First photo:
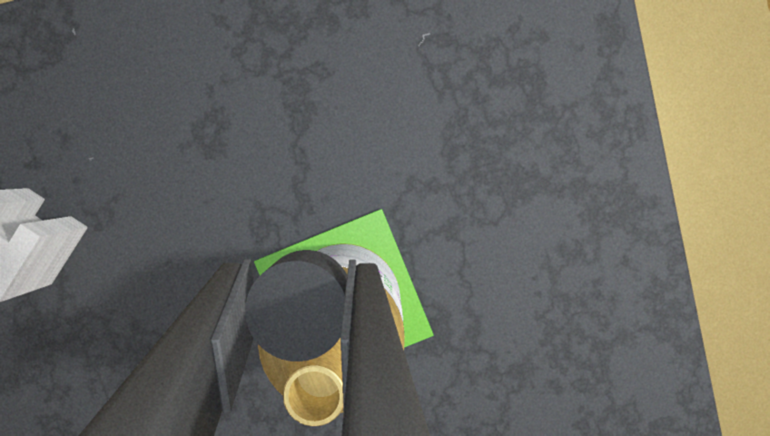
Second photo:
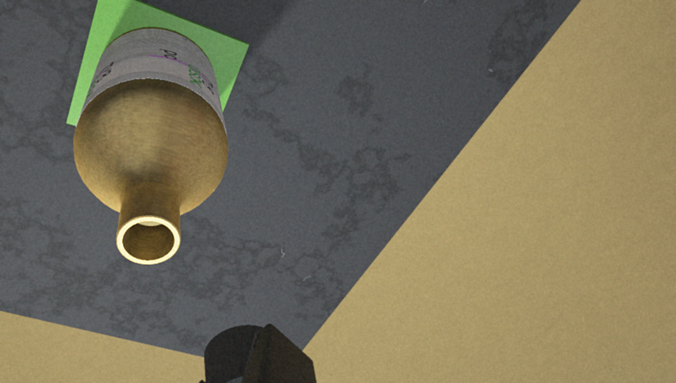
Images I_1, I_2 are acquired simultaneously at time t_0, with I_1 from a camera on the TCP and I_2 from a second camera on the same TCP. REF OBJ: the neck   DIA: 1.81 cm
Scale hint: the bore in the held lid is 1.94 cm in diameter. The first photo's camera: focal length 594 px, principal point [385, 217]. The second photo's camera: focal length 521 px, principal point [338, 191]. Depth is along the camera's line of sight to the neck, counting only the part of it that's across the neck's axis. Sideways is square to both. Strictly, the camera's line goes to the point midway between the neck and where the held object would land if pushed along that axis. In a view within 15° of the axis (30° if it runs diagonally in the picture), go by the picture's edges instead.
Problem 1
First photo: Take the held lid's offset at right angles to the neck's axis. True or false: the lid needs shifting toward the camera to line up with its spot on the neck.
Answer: False
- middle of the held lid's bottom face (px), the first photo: [307, 294]
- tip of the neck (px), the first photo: [314, 396]
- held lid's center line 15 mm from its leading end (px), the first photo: [298, 308]
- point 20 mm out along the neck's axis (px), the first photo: [304, 426]
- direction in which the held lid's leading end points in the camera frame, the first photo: [0.00, -0.08, 1.00]
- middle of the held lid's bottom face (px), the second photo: [241, 350]
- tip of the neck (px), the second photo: [148, 241]
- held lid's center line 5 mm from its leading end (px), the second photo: [243, 364]
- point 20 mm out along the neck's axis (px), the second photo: [146, 286]
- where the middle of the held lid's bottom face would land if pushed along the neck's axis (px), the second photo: [233, 294]
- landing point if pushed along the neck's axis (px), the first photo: [318, 276]
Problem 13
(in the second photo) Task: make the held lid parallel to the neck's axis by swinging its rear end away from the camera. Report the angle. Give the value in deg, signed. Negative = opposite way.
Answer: 0
